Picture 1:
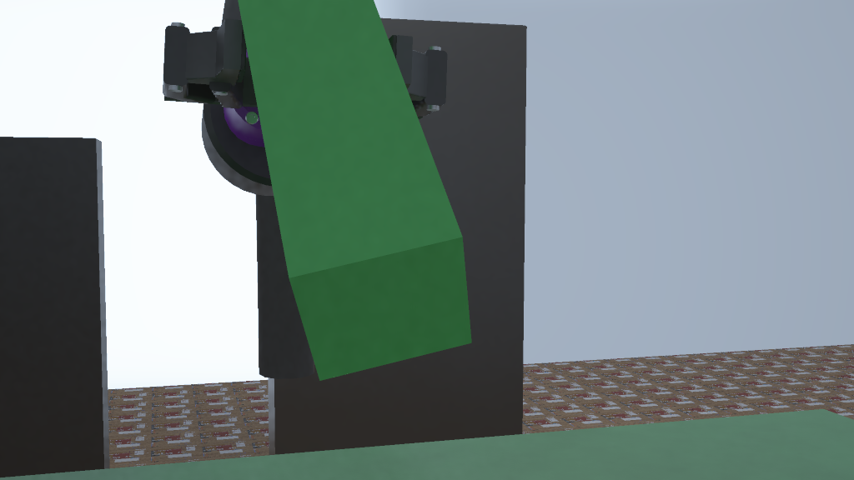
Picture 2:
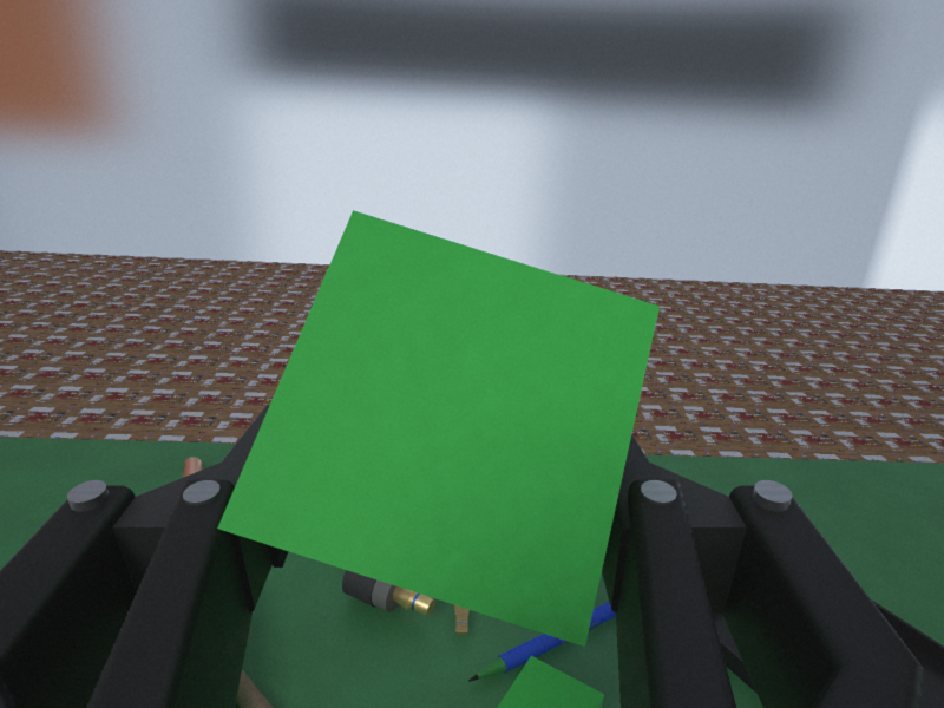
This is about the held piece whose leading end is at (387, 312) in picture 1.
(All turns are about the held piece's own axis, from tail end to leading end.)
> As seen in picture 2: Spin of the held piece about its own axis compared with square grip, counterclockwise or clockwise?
clockwise

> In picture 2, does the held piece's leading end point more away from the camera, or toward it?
away

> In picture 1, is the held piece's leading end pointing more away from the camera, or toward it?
toward

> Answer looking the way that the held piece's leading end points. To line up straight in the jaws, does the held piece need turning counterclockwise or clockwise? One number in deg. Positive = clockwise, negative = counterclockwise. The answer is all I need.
-16.9

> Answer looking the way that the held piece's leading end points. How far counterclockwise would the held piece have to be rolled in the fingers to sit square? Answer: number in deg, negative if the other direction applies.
+16.9
